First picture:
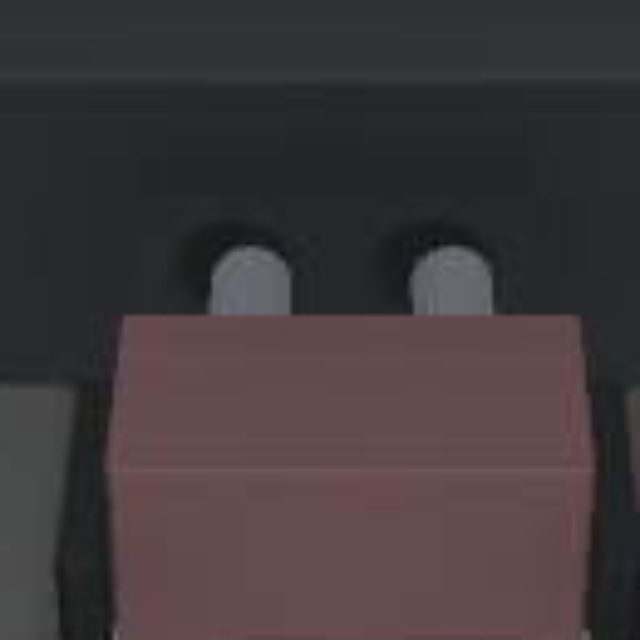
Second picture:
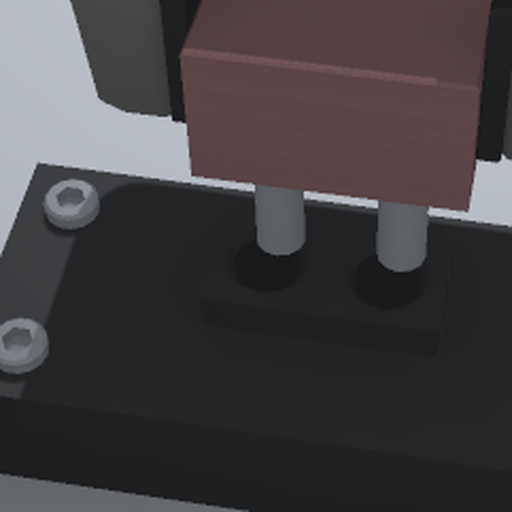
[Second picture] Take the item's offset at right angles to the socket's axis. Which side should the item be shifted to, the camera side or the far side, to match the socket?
The camera side, 1 mm.
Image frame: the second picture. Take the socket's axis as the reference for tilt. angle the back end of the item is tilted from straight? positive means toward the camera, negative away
-4.8°
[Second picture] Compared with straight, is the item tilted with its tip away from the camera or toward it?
It's tilted with its tip toward the camera.
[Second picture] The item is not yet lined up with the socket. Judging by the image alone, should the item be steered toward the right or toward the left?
Toward the left
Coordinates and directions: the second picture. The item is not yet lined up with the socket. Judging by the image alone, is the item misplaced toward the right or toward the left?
Toward the right
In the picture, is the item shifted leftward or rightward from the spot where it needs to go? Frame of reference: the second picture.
It's shifted rightward.
